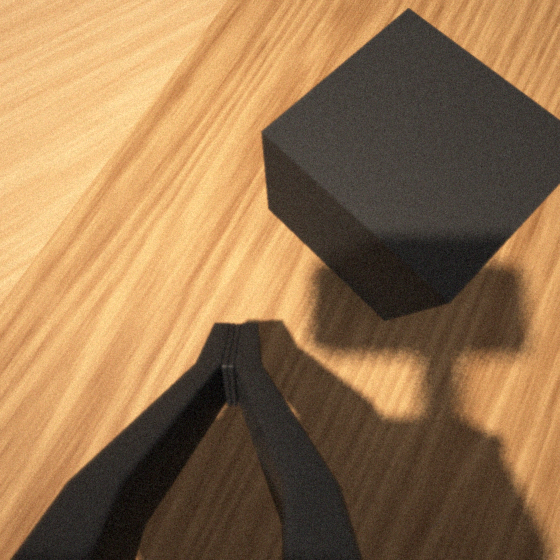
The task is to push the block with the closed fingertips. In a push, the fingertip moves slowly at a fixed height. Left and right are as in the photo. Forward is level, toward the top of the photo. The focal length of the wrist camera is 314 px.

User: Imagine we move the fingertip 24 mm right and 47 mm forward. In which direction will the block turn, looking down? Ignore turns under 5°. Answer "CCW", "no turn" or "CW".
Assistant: CW

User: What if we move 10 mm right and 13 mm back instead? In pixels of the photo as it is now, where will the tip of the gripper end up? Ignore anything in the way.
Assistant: (271, 386)
